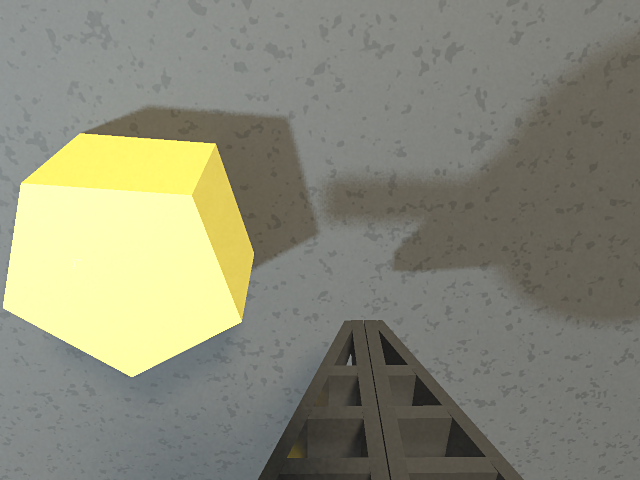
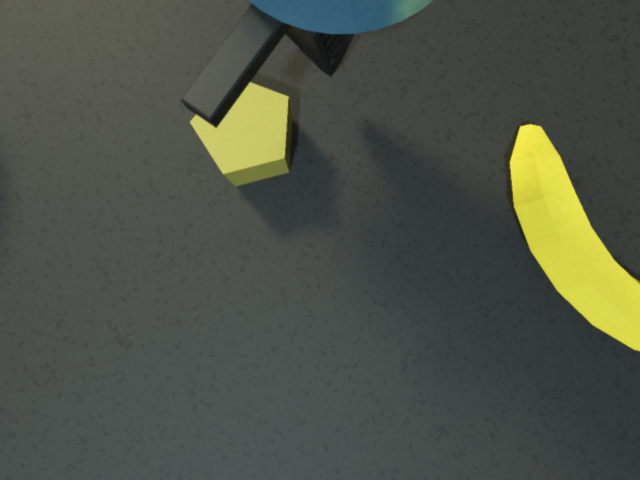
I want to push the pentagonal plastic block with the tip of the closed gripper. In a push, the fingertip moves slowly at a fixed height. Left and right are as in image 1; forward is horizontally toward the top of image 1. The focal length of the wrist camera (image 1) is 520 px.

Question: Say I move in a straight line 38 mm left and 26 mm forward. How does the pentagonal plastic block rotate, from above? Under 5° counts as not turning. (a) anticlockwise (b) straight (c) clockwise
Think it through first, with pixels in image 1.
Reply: The push goes from (363, 330) to (150, 214).
In image 1, it goes mostly left.
The center of mass is at (139, 248). Projected to the push's height, it's at (127, 268).
The push's line passes above the center of mass.
Pushing left, above the center of mass, turns it counterclockwise.
Answer: a

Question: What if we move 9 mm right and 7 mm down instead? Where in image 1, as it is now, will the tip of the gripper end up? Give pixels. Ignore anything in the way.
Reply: (402, 307)

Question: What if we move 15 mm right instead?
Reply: (439, 329)

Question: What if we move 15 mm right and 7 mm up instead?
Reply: (447, 356)

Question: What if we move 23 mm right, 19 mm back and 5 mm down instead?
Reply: (461, 380)
